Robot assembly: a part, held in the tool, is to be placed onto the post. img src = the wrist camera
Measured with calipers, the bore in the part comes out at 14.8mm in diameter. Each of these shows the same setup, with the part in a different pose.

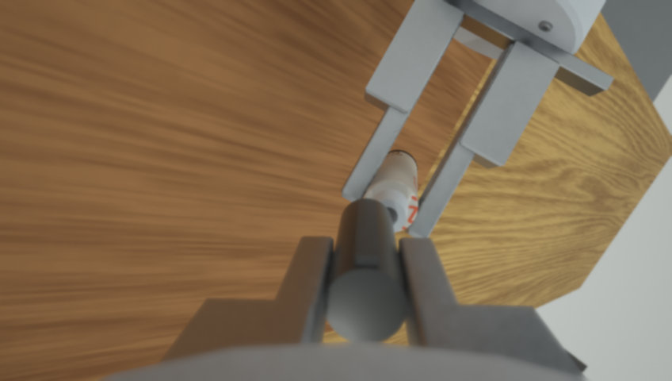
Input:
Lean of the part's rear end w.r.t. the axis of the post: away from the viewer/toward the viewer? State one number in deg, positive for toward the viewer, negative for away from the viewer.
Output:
2
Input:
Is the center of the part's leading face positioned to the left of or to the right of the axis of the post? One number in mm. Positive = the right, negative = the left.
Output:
-6.6
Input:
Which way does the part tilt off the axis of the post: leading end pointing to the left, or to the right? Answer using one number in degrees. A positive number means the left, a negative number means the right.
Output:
6
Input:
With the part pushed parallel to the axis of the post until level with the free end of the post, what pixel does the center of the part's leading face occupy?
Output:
[366, 222]

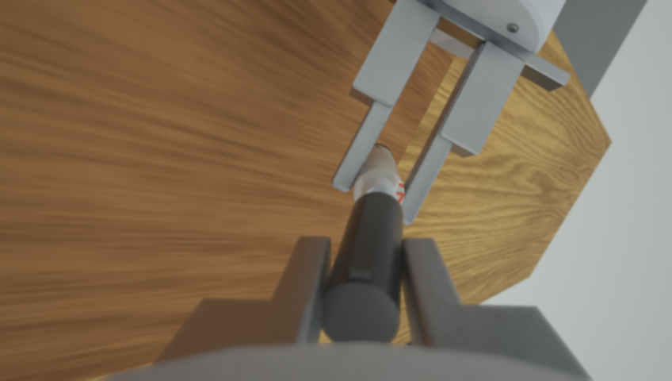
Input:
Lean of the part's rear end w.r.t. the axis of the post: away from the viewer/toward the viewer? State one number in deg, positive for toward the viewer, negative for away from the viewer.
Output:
-5
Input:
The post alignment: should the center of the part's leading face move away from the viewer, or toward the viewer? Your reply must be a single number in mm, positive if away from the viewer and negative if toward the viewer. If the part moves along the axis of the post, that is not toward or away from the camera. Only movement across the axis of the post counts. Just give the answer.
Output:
1.4
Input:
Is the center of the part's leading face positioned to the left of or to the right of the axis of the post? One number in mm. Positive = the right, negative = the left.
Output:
-1.3
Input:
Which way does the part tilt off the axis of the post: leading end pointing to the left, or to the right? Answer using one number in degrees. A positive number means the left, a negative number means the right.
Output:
-6
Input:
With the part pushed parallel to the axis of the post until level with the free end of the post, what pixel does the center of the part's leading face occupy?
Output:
[376, 204]

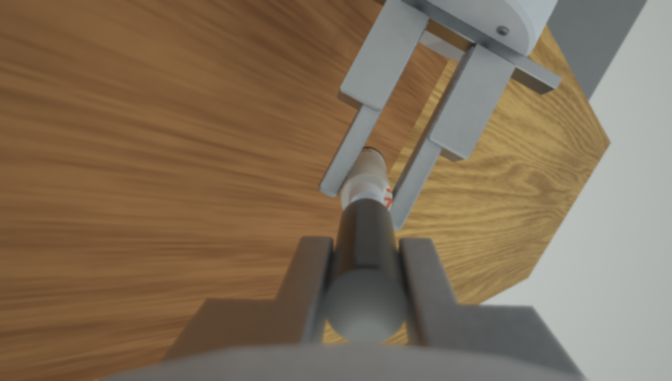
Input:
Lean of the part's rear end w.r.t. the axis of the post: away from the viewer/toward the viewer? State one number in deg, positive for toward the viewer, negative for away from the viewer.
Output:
0
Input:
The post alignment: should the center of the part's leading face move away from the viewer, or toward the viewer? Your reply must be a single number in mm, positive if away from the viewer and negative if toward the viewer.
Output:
0.0
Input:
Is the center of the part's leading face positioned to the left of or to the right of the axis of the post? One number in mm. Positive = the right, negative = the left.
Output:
0.0
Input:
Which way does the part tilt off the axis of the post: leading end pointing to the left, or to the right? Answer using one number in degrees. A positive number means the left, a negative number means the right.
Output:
0
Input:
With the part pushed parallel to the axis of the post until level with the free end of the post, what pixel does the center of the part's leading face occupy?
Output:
[366, 214]

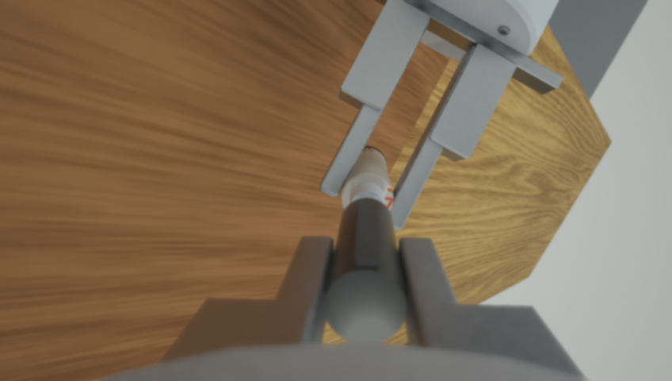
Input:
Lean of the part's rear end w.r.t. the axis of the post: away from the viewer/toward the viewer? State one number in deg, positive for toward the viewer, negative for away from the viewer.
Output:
0
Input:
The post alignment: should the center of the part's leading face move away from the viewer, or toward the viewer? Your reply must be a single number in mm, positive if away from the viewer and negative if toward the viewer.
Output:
0.1
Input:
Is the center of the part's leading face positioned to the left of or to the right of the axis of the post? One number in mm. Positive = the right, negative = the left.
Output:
-0.2
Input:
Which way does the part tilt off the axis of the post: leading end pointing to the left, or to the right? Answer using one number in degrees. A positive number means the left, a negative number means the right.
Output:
0
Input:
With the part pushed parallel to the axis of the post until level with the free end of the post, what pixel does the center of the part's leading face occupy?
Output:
[366, 213]

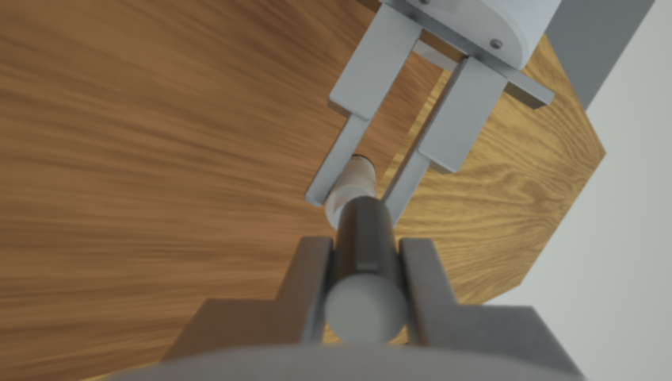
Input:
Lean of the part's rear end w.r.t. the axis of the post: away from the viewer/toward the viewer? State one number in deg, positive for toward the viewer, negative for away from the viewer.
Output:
-2
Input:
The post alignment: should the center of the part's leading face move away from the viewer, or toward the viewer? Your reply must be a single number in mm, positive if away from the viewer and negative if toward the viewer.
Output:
4.6
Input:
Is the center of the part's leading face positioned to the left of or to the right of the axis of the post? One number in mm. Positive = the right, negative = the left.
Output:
5.2
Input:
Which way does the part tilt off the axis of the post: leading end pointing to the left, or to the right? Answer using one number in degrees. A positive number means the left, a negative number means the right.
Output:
1
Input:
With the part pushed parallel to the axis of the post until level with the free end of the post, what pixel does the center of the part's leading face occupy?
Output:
[365, 215]

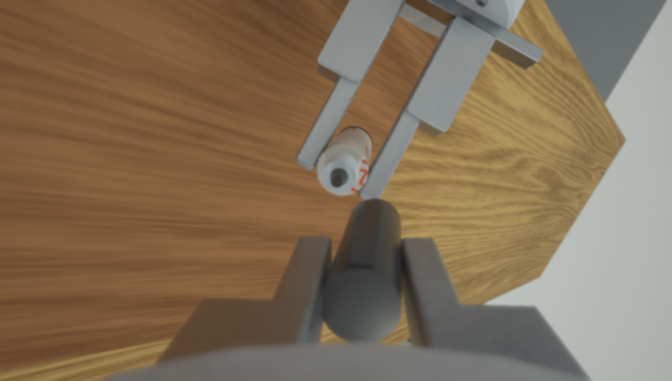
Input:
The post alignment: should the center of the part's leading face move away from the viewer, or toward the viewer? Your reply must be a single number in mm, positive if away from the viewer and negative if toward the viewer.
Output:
-8.1
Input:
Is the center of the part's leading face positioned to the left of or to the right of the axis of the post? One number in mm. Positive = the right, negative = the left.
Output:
16.0
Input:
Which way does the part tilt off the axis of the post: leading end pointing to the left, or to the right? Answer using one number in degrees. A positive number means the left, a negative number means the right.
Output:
-2
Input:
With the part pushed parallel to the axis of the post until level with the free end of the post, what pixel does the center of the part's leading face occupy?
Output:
[375, 213]

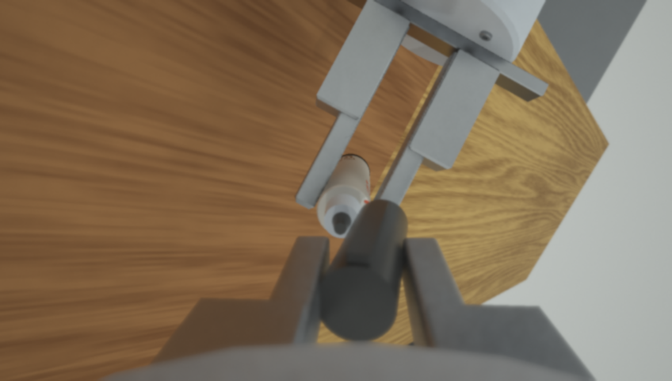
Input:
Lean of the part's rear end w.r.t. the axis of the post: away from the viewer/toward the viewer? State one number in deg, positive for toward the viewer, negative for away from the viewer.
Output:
0
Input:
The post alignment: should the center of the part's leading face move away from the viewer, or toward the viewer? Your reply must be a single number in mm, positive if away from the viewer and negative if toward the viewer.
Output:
2.8
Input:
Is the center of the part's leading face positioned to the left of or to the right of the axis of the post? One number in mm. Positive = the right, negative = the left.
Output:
13.9
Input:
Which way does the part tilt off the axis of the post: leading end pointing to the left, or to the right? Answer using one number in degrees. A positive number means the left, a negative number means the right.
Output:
-7
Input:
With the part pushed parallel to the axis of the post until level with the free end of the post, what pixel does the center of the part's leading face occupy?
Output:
[381, 222]

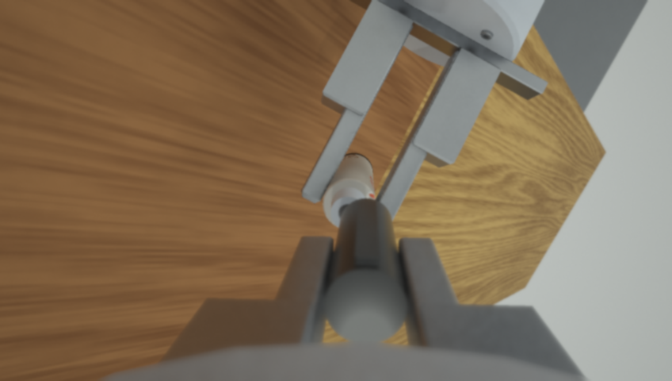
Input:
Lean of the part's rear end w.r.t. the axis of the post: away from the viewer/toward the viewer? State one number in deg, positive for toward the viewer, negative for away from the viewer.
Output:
-1
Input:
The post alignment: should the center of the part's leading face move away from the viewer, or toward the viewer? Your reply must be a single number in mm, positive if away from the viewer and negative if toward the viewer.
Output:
1.0
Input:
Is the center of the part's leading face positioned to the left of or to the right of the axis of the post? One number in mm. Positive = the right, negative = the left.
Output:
6.6
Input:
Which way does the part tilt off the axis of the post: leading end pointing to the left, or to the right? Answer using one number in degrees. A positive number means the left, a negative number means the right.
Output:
0
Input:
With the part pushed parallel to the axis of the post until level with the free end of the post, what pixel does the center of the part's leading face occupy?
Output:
[366, 218]
